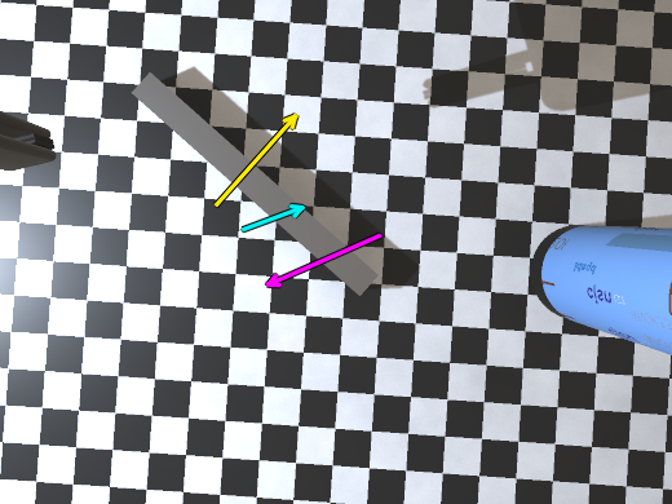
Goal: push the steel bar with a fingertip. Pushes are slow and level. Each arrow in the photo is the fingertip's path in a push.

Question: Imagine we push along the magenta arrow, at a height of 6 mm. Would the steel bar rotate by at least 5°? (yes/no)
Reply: yes
